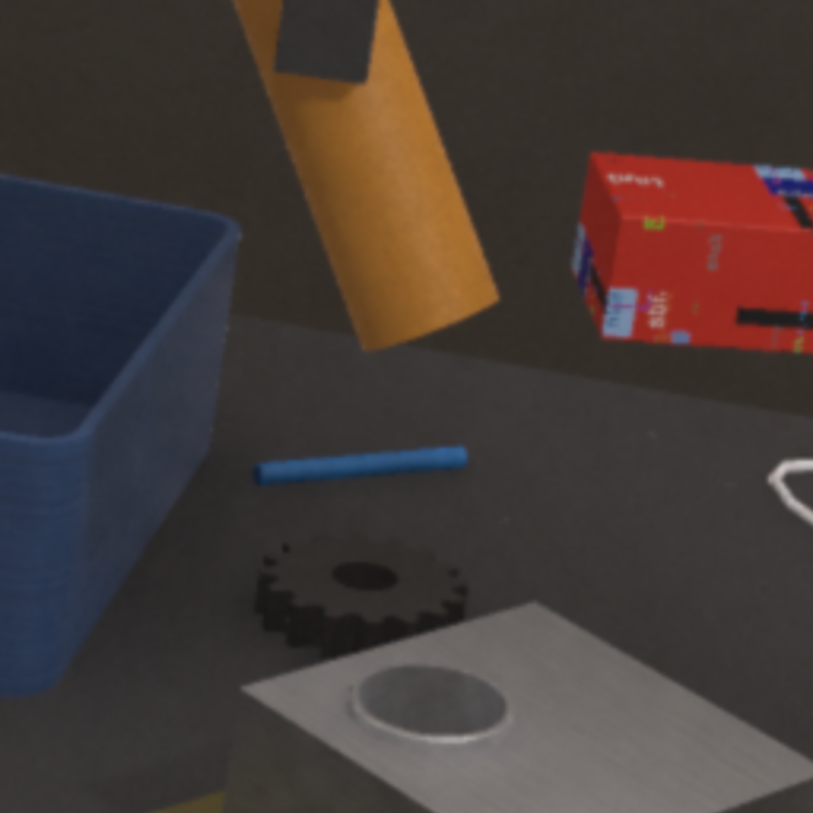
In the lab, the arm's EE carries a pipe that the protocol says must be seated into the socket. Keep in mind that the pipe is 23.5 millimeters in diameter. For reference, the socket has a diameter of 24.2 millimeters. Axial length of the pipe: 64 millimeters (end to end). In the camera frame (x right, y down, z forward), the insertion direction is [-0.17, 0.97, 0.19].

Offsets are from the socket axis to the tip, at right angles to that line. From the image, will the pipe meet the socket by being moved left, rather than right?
No
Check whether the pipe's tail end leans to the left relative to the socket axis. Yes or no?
yes
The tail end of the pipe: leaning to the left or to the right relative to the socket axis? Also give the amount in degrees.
left, 29°
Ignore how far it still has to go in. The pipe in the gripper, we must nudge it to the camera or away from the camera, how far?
To the camera, 23 mm.
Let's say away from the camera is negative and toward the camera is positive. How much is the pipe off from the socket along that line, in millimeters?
-23 mm
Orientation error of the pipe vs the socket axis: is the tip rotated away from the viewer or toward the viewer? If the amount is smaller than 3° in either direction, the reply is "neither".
toward
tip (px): (431, 324)
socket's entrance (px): (432, 699)
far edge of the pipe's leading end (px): (441, 313)
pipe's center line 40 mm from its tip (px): (346, 95)
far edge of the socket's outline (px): (436, 666)
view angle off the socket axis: 64°
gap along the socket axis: 54 mm
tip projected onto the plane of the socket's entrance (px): (384, 629)
